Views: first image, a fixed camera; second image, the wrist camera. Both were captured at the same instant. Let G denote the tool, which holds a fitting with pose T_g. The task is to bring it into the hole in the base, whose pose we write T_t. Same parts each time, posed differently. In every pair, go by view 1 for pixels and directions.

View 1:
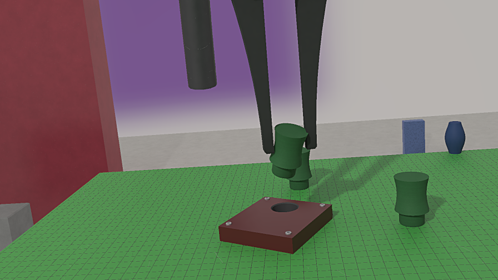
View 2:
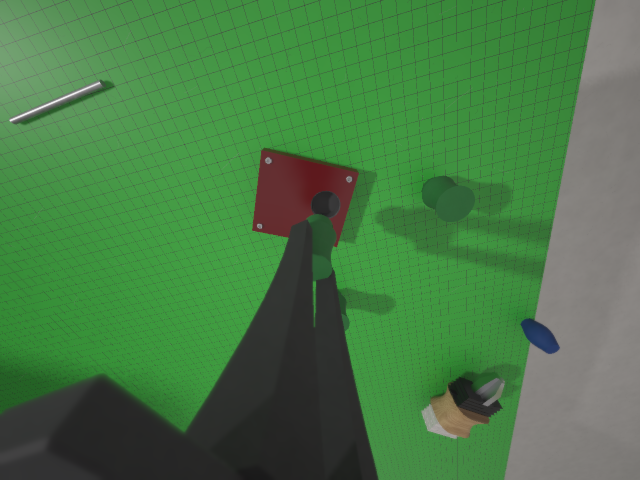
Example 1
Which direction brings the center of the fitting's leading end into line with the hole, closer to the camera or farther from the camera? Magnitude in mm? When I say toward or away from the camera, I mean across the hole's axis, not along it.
6 mm farther

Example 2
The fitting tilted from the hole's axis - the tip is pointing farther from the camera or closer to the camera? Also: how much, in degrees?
13.3° farther

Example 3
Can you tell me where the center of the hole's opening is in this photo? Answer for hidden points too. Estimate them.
(284, 207)

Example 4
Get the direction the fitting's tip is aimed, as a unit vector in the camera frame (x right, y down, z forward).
[-0.14, 0.89, 0.44]

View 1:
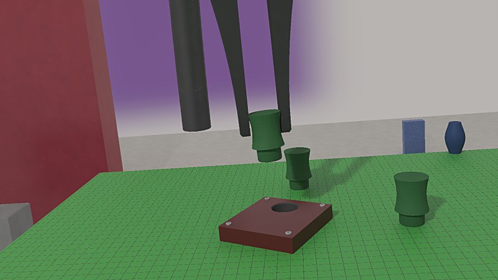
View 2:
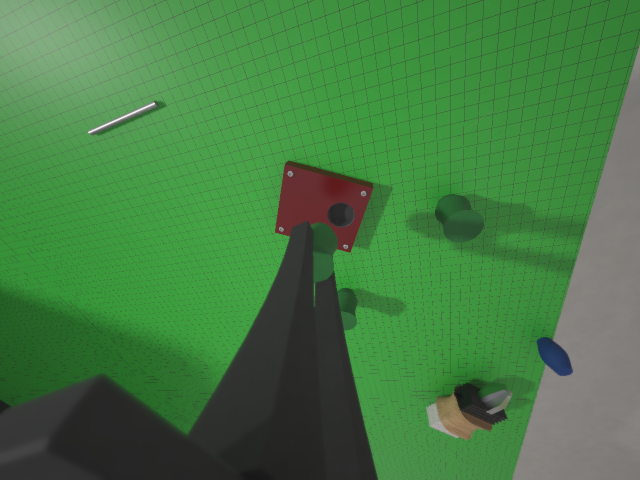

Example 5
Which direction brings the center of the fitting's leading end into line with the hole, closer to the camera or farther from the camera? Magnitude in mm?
8 mm farther

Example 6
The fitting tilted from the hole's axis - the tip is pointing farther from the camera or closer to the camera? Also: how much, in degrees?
1.1° closer

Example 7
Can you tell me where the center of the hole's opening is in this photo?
(284, 207)

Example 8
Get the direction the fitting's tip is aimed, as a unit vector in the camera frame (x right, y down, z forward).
[0.14, 0.97, 0.19]
